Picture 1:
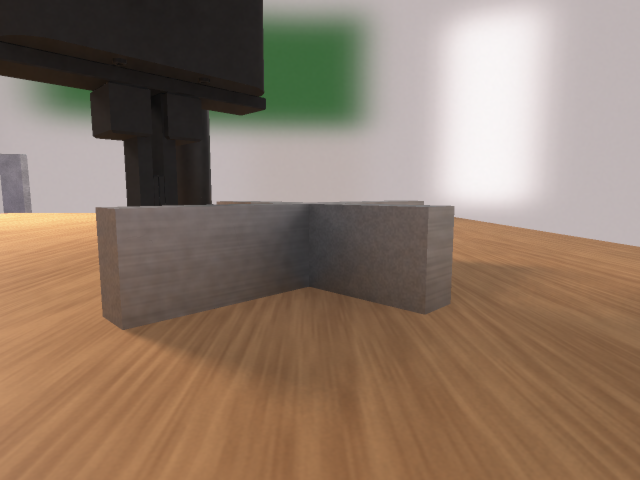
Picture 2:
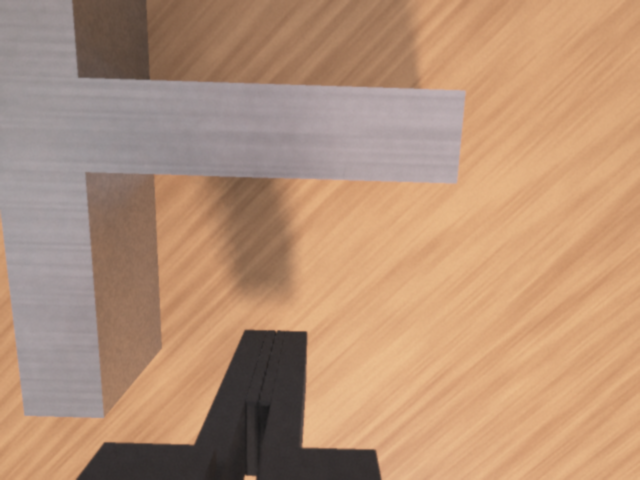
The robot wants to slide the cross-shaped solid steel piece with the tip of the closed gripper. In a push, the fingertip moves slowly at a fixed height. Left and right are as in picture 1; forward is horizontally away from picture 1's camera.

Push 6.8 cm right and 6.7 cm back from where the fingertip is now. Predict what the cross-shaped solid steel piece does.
It slides, and turns counterclockwise by about 35° (seen from above).
